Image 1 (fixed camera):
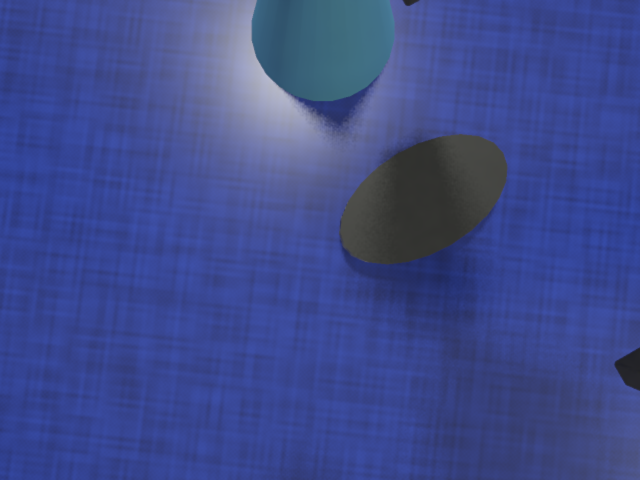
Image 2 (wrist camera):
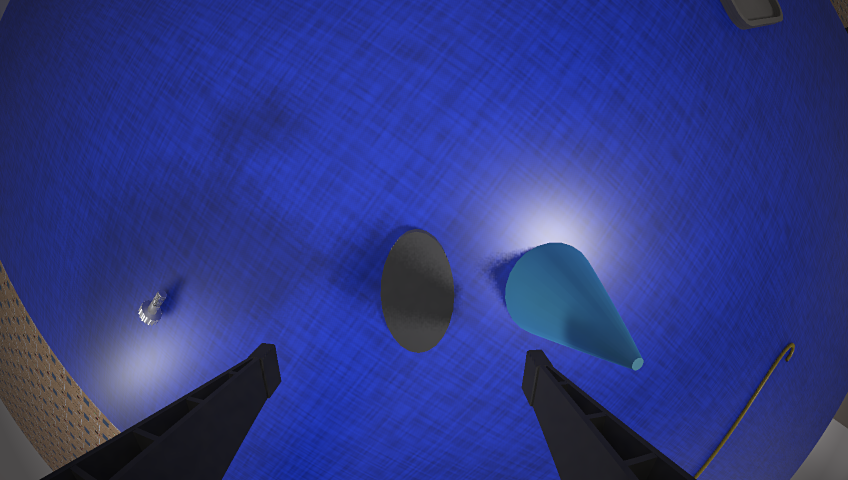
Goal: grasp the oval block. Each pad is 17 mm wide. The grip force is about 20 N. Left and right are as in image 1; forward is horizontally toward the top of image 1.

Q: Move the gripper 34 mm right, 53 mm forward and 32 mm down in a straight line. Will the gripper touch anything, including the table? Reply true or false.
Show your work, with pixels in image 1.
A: Path of the gripper's tip: [540, 164] to [590, 29]
Height above the table: 69 mm to 37 mm
Nothing is in the way.
Answer: false
